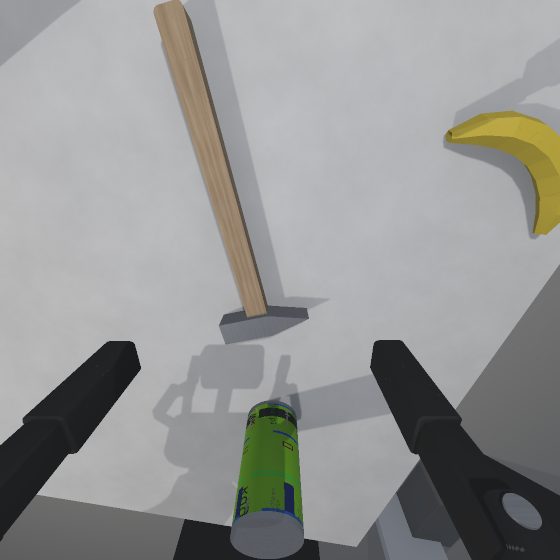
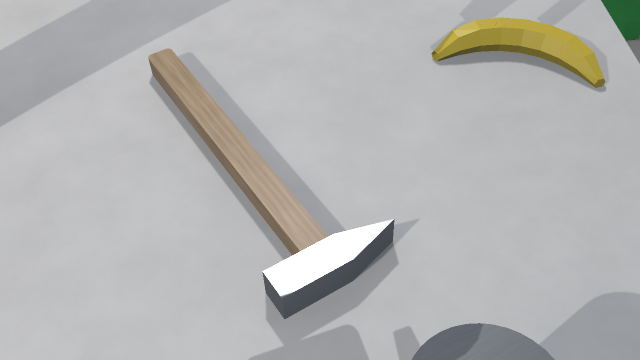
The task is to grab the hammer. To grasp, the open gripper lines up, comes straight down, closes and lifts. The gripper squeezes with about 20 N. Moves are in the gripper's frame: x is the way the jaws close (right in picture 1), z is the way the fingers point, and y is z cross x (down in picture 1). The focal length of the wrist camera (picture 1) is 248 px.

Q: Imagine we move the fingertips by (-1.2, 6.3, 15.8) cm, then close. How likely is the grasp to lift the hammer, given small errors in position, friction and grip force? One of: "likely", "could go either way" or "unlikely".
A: could go either way

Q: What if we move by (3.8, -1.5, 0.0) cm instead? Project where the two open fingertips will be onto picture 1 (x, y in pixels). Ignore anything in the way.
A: (244, 318) and (493, 317)

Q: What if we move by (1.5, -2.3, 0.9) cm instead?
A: (181, 286) and (413, 285)
